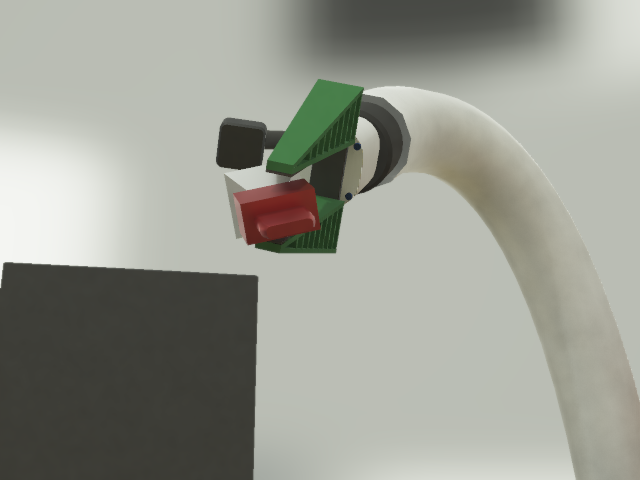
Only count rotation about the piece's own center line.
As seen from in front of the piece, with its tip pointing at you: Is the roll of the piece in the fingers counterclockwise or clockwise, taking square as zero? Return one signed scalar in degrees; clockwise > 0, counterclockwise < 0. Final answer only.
-17
